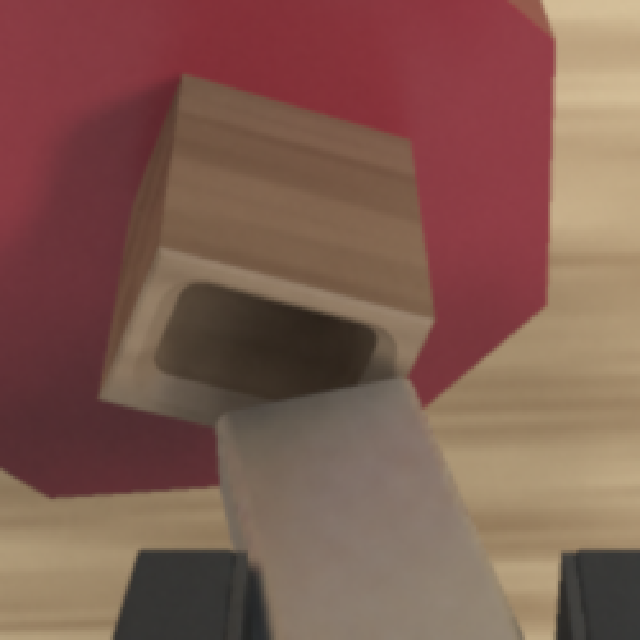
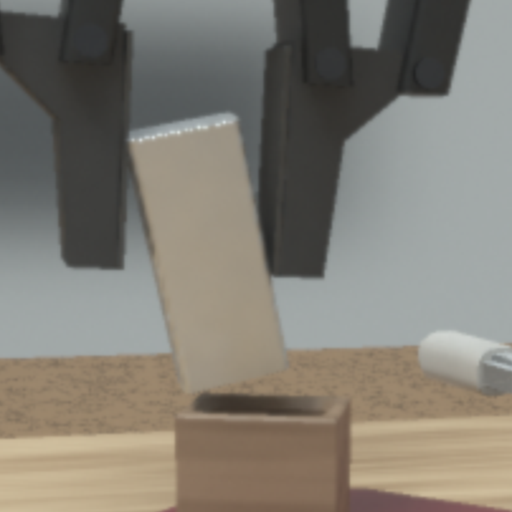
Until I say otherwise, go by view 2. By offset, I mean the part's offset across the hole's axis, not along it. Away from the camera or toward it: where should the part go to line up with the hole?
Toward it
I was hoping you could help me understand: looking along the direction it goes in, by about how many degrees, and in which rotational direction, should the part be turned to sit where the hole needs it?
21° clockwise
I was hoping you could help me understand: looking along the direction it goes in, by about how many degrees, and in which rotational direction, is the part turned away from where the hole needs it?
21° counterclockwise
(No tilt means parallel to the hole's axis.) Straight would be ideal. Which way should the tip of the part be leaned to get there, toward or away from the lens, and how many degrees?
Toward the lens, 7°
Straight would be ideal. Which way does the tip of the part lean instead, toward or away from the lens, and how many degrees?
Away from the lens, 7°
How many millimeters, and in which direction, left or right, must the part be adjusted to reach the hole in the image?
5 mm, right
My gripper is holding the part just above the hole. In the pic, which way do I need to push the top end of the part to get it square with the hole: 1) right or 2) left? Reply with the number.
1
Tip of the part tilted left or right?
Right
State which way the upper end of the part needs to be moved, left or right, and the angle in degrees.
Right, 11 degrees
